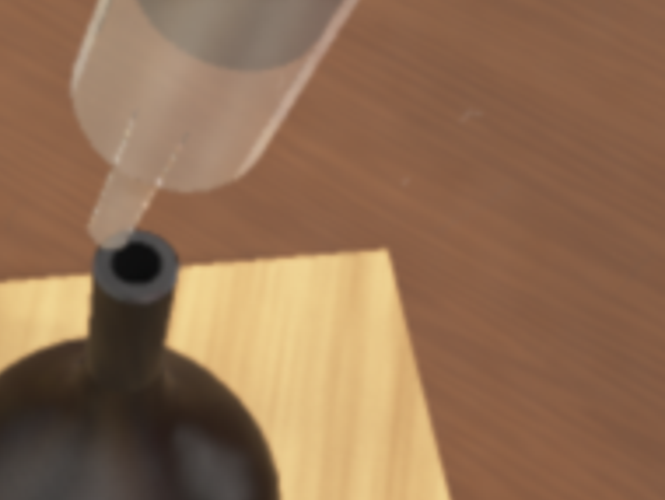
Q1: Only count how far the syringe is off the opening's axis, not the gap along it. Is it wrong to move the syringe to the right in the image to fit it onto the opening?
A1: No

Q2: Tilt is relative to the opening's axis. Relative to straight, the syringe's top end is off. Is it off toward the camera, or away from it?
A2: toward

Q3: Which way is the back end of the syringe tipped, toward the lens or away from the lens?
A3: Toward the lens

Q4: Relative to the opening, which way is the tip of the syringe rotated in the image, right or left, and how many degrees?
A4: Left, 12 degrees
